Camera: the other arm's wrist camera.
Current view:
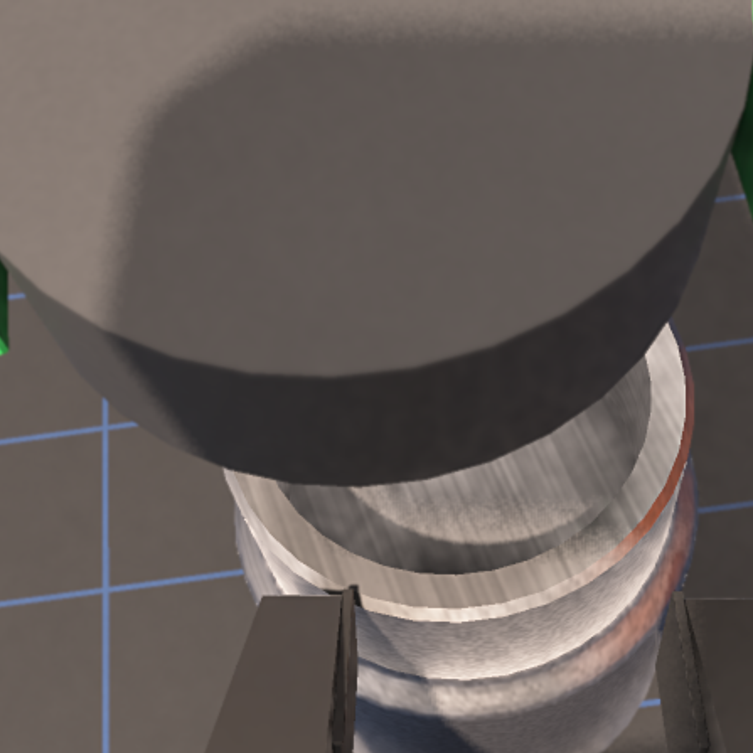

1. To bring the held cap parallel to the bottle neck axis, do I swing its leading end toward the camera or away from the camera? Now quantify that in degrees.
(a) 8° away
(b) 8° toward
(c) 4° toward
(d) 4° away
c

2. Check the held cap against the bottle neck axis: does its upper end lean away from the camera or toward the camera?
toward

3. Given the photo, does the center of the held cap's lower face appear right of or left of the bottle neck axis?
left

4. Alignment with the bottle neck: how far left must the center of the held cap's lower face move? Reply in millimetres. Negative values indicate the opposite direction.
-5

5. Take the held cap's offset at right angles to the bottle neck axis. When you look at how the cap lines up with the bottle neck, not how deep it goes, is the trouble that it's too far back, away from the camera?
Yes

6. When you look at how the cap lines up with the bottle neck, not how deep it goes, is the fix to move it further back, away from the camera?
No

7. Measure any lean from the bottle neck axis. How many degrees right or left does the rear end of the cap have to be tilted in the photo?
2° left.

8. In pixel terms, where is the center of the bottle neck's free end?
(451, 390)

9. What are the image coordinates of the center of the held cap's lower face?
(361, 170)

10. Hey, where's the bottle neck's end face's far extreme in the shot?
(422, 207)

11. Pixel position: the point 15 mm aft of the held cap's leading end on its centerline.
(339, 21)

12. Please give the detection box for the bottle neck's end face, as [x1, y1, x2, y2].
[224, 205, 685, 608]

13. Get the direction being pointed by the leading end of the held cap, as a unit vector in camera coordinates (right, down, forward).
[0.03, 0.36, 0.93]

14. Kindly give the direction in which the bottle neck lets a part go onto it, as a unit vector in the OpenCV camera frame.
[0.07, 0.41, 0.91]

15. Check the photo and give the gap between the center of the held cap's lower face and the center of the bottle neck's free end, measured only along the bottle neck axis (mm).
28 mm

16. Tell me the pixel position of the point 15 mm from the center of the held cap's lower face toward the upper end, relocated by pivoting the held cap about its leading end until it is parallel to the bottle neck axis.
(331, 11)

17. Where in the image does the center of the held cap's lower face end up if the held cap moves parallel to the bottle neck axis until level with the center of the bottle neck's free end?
(398, 368)
